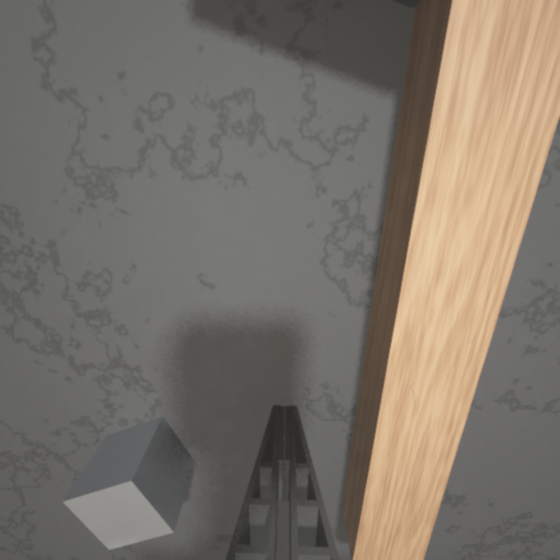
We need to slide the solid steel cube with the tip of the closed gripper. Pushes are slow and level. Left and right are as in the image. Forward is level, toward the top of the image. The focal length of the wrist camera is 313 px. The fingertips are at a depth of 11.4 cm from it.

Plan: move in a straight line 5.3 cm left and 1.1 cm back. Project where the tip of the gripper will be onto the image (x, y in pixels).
(144, 443)

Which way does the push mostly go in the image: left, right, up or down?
left

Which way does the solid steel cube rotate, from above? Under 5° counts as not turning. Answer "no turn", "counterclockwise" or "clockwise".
counterclockwise
